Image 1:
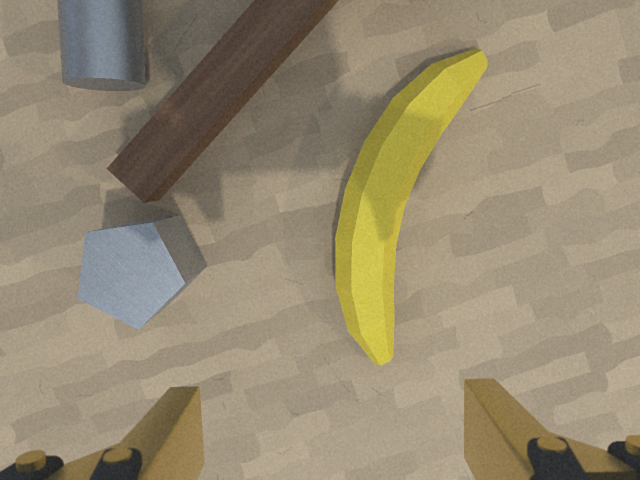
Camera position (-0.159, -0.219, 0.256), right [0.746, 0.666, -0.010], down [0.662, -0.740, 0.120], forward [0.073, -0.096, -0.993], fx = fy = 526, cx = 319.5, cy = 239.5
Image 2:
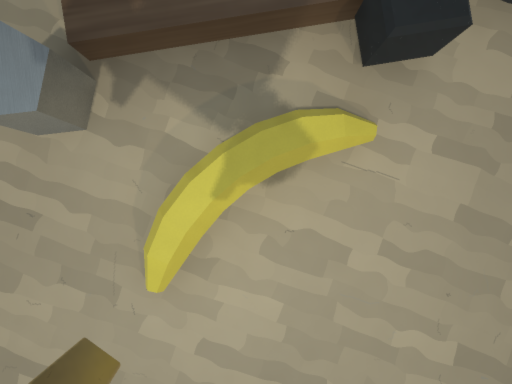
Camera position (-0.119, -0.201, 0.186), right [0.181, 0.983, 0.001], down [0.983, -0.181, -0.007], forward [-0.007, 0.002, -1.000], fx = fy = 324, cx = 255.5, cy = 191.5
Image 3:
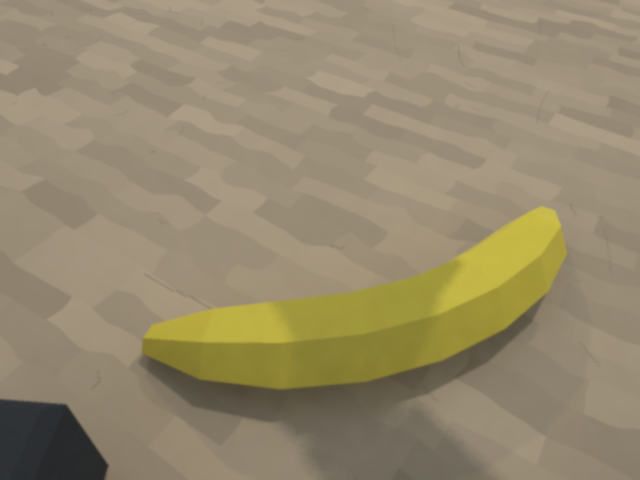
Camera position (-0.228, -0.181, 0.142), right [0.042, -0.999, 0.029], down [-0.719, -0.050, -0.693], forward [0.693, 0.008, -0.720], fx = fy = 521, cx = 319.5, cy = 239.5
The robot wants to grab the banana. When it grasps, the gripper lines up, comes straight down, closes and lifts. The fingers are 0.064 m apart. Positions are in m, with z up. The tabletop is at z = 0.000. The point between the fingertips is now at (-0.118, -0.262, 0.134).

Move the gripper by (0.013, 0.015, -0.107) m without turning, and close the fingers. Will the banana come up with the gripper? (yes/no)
no
